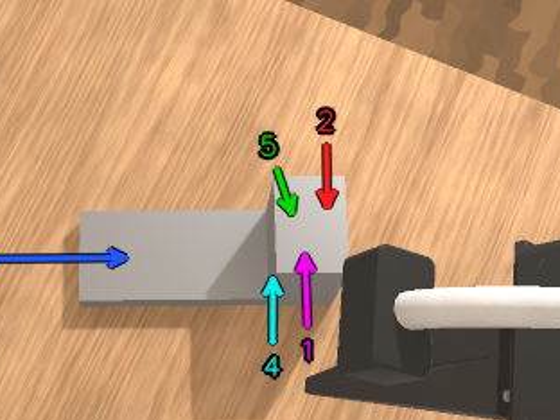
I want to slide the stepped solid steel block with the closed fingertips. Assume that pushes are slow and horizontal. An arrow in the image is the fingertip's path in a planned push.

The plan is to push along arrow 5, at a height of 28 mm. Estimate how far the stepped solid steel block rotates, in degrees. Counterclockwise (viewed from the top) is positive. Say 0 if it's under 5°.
-16
